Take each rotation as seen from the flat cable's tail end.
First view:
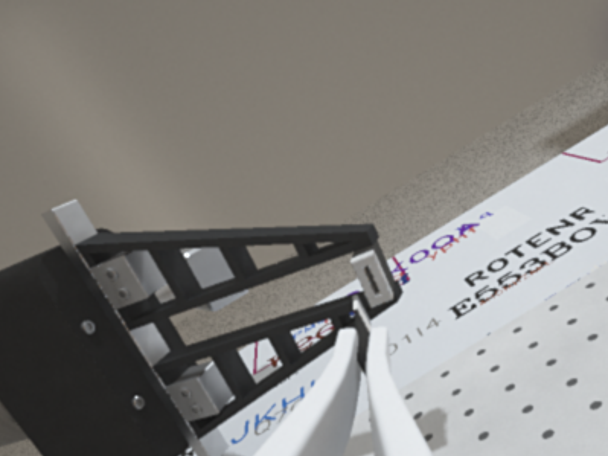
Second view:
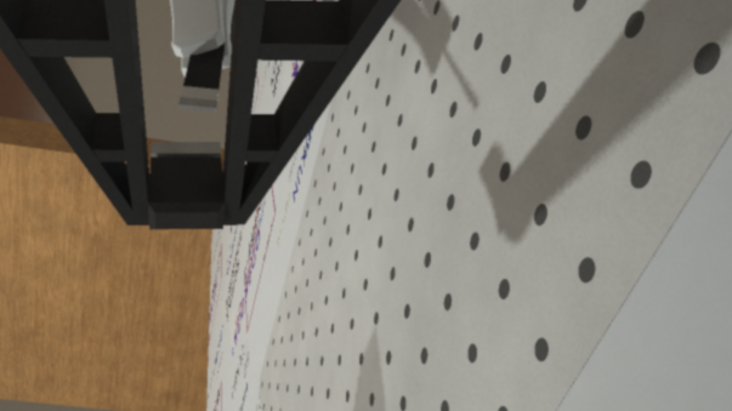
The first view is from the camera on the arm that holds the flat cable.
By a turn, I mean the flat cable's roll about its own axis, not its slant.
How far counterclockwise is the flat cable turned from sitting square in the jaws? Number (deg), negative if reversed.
21
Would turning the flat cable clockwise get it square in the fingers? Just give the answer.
yes
